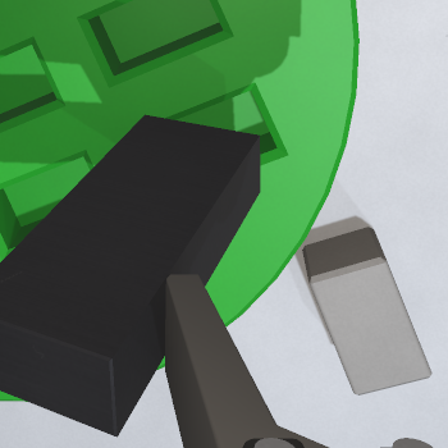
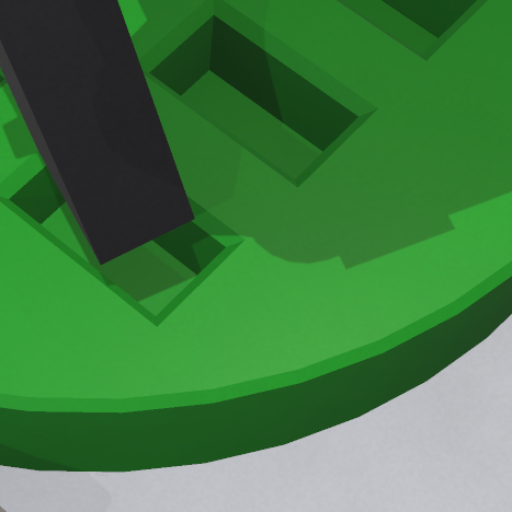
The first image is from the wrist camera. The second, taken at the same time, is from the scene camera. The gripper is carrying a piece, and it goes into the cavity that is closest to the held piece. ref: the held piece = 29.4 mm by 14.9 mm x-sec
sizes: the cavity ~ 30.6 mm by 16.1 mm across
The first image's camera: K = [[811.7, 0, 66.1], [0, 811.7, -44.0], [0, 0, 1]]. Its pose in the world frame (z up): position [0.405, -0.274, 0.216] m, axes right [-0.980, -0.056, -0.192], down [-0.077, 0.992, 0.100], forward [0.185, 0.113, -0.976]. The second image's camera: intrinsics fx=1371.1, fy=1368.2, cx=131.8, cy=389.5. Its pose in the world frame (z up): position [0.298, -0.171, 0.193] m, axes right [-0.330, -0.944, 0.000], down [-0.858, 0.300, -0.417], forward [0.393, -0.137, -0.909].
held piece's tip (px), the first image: (201, 151)
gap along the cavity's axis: 7 mm
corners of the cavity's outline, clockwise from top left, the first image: (139, 136), (251, 92), (277, 150), (165, 193)
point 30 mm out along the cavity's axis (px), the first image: (204, 188)

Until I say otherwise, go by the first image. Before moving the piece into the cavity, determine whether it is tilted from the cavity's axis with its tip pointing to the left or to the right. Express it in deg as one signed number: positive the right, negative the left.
18

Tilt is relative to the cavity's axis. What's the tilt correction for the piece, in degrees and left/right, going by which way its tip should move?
18° left
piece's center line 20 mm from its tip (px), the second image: (71, 82)

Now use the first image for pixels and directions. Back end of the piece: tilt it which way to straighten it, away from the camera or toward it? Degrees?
Toward the camera, 11°

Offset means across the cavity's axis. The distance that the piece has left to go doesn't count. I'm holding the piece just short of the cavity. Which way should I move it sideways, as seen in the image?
Right.

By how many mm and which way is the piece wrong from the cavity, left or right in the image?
1 mm left
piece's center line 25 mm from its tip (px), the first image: (161, 203)
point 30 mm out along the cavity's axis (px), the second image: (113, 96)
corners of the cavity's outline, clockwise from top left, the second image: (7, 192), (79, 128), (226, 240), (155, 310)
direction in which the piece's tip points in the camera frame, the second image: [0.28, 0.60, 0.75]
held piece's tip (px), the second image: (113, 184)

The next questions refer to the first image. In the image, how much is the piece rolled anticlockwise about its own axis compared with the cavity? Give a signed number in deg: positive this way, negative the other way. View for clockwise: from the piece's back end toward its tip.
-25

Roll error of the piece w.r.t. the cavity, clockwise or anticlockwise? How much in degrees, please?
25° clockwise
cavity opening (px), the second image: (116, 216)
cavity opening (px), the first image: (207, 143)
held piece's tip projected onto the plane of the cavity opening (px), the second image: (114, 209)
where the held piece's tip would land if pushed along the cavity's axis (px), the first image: (202, 142)
